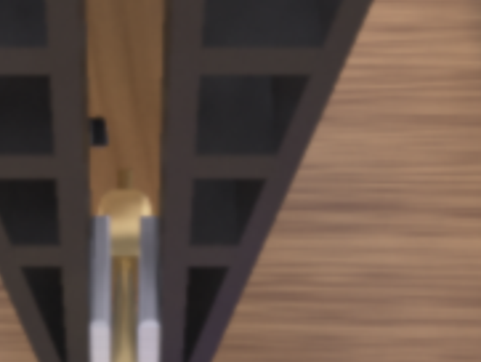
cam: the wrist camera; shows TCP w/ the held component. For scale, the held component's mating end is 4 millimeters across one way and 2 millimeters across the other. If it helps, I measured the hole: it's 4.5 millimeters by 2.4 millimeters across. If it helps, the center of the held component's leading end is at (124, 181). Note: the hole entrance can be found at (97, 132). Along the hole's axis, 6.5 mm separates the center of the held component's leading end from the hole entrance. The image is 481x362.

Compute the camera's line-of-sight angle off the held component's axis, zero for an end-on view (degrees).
40
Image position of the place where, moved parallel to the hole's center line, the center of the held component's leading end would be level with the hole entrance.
(124, 145)
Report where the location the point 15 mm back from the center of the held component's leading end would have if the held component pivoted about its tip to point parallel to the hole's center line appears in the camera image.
(124, 268)
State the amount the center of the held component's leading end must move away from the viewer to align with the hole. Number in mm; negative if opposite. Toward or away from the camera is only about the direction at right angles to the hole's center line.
-1.9
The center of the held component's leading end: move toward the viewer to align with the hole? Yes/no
yes
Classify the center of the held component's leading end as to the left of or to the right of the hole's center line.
right
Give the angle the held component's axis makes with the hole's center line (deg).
0
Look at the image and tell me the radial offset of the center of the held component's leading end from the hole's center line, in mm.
4.0
